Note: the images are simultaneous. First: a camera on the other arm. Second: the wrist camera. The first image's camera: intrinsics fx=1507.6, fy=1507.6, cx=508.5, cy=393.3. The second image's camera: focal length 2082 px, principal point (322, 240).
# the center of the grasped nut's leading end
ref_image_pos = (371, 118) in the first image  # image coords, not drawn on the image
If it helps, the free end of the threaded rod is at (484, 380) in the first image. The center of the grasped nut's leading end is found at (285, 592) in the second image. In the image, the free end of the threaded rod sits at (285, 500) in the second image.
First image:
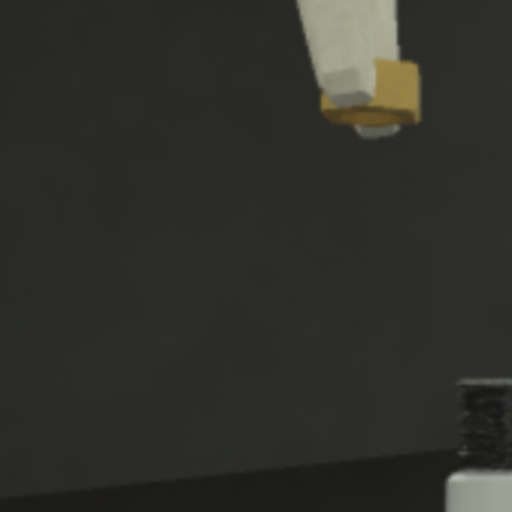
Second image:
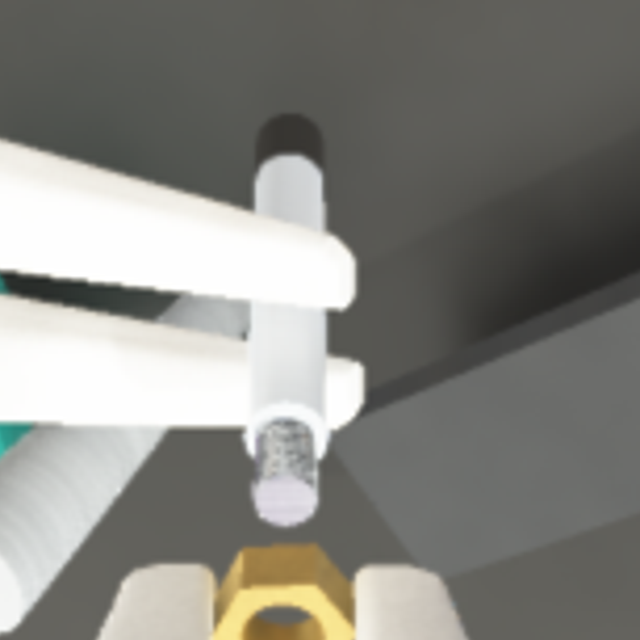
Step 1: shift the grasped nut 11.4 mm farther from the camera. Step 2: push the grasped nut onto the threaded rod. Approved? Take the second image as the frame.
Yes. It's already straight, so go ahead.
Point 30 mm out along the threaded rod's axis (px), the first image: (481, 89)
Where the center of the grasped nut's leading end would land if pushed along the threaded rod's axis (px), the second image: (287, 395)
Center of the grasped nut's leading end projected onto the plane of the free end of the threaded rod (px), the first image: (373, 382)
